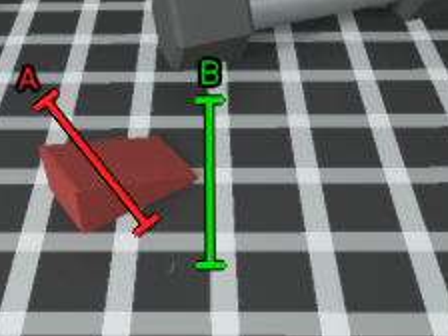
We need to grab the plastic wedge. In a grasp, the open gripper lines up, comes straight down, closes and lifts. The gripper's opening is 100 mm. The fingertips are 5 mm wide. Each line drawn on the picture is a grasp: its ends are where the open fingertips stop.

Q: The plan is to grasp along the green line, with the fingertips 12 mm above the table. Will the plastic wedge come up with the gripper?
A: No
